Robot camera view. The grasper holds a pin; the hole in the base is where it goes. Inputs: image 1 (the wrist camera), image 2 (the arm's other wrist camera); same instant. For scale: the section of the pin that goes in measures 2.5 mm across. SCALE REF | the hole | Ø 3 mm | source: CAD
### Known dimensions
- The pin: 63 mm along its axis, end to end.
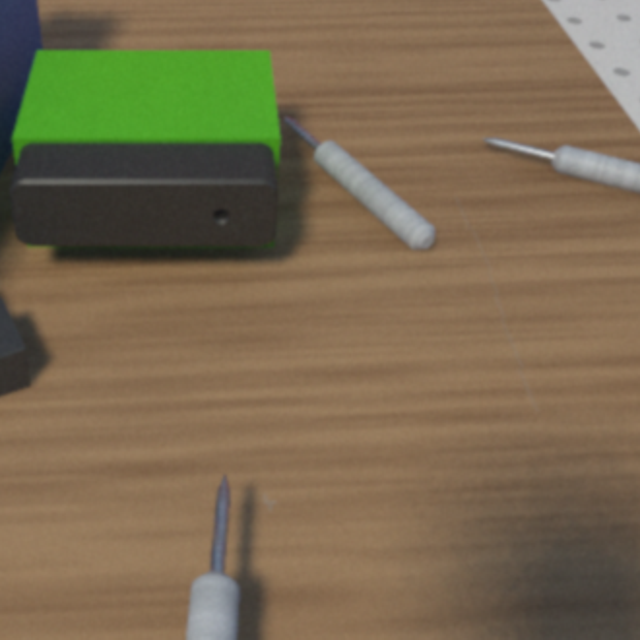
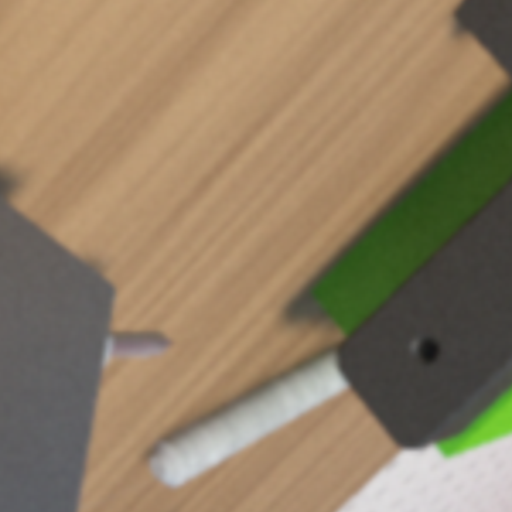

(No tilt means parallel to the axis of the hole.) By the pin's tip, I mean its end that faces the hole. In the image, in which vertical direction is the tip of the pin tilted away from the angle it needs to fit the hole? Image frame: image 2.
Down
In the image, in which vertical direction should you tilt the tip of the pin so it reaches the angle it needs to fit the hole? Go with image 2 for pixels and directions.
Up
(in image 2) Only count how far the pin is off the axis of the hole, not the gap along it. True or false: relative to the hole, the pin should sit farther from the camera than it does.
False
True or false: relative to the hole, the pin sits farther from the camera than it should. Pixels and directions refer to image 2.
True
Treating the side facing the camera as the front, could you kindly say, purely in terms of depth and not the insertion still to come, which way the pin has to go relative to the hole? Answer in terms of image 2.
Toward the front
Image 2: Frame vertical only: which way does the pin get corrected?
Toward the bottom
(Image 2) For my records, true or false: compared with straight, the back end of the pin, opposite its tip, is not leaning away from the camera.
True
